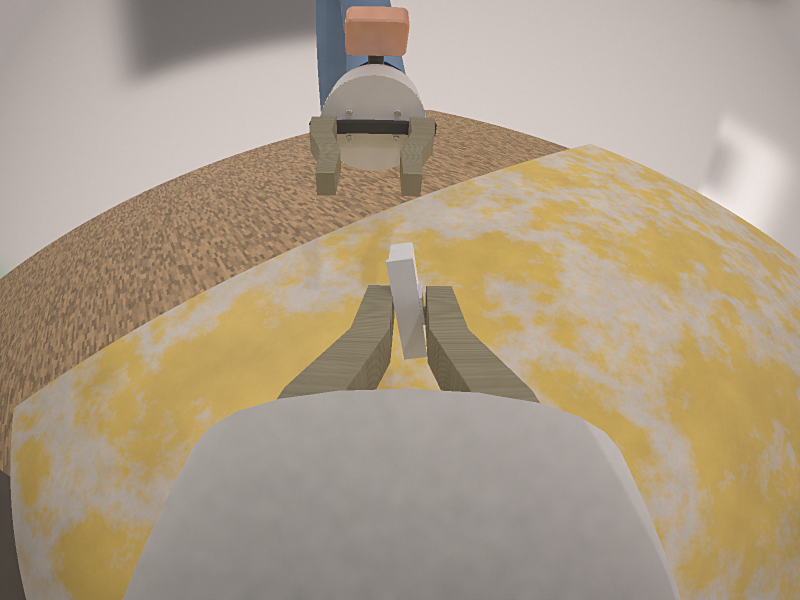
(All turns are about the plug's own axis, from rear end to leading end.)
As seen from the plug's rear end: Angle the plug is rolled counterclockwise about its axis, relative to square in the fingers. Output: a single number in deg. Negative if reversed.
9
